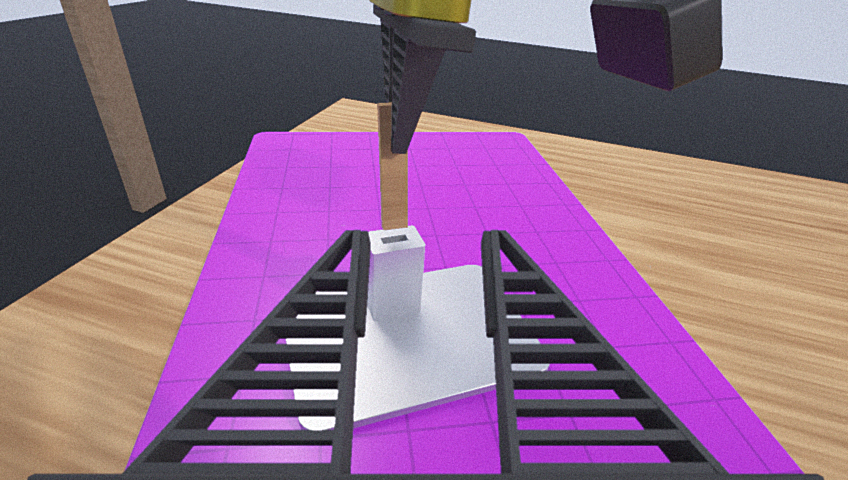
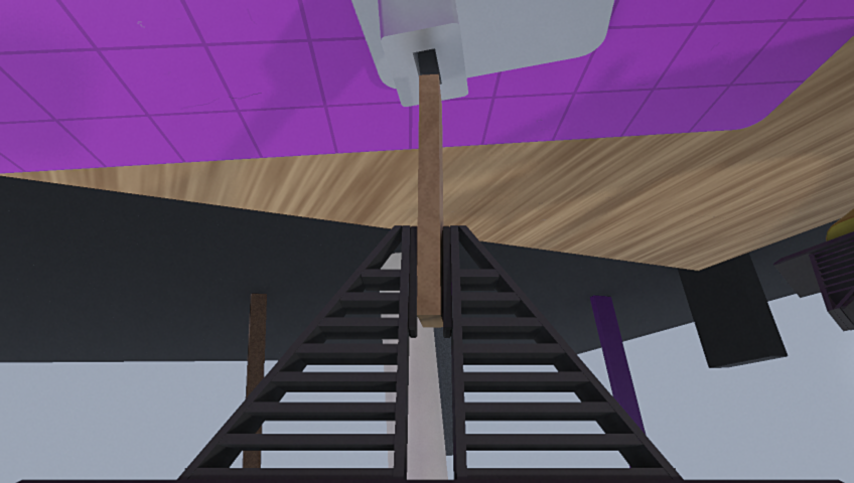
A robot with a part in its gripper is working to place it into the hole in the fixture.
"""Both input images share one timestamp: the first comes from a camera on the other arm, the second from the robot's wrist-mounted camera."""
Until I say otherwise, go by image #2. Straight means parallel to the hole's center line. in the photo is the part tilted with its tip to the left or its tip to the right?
right

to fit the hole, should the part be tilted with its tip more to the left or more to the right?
left

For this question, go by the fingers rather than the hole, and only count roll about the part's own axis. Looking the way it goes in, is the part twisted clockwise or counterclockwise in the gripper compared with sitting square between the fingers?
It's twisted counterclockwise in the gripper.

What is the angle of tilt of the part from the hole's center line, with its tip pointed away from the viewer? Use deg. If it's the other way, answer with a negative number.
-1
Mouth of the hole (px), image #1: [394, 239]
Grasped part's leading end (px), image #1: [394, 226]
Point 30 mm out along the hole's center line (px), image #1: [395, 183]
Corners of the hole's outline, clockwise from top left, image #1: [380, 237], [405, 234], [408, 240], [383, 244]
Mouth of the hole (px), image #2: [428, 69]
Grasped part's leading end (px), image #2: [431, 91]
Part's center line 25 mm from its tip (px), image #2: [431, 181]
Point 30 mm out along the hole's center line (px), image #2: [440, 172]
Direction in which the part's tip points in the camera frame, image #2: [0.00, -0.93, 0.37]
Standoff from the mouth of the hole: 7.0 mm
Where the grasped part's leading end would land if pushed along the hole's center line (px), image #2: [428, 68]
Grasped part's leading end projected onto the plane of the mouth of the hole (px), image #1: [394, 239]
